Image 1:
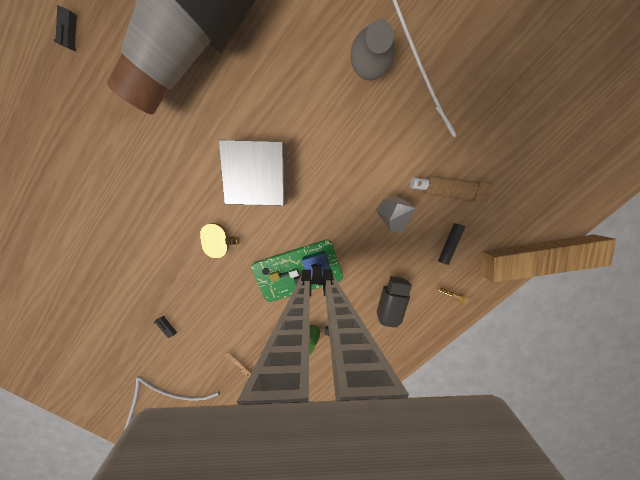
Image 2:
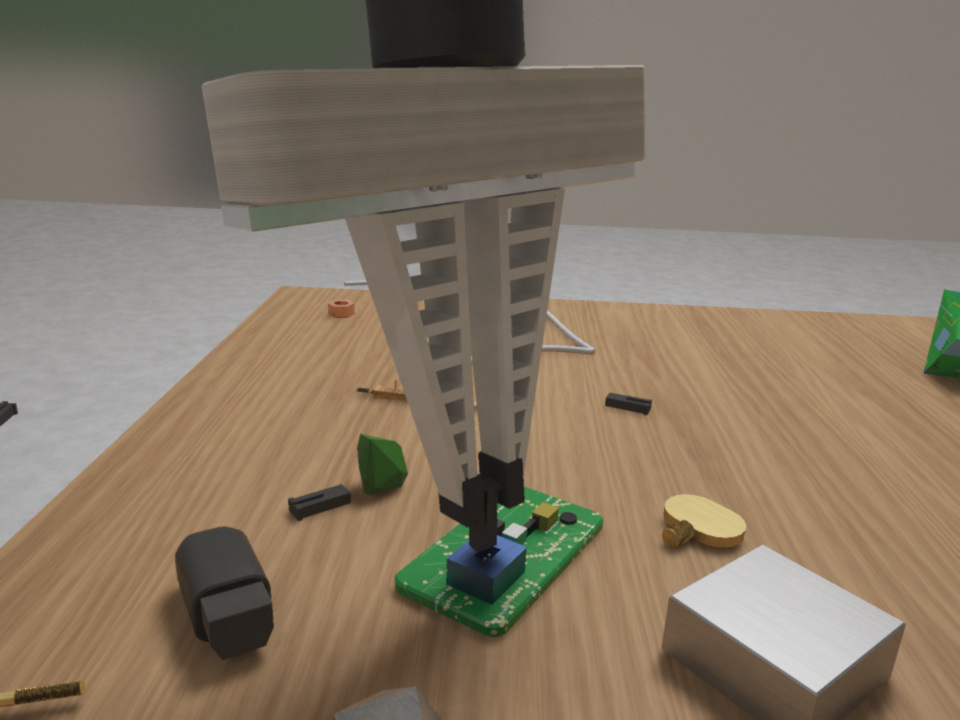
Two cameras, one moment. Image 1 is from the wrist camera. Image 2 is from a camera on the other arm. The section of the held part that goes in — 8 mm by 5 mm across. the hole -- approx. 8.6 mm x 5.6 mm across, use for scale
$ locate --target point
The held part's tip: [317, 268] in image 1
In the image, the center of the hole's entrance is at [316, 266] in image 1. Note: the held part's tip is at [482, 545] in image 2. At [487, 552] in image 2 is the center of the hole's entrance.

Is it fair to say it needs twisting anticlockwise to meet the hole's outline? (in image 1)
Yes
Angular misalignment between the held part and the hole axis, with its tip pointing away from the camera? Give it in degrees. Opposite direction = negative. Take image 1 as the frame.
-2
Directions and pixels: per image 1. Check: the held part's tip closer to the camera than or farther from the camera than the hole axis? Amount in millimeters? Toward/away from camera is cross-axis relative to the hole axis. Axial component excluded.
farther, 1.8 mm
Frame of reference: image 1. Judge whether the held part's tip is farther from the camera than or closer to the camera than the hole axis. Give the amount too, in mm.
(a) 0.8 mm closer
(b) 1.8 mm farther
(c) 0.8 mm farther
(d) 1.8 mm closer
b
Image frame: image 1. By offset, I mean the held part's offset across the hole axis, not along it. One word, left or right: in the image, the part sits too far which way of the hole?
right
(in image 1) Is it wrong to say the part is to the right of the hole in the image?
No
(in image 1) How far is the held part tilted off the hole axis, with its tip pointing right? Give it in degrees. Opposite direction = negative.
-1
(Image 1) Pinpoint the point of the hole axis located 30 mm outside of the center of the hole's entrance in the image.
[315, 281]
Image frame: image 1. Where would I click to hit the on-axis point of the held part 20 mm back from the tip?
[317, 279]
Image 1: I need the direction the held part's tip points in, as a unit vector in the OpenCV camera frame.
[-0.02, -0.30, 0.95]
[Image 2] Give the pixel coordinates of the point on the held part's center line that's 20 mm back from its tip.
[483, 493]
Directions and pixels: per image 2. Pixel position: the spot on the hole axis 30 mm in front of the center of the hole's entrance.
[491, 473]
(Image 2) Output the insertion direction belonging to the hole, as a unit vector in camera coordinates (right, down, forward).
[-0.04, 0.93, 0.36]
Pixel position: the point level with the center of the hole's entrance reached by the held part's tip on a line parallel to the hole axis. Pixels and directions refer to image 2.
[482, 550]
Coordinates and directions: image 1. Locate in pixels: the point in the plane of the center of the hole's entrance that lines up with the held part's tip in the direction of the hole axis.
[317, 268]
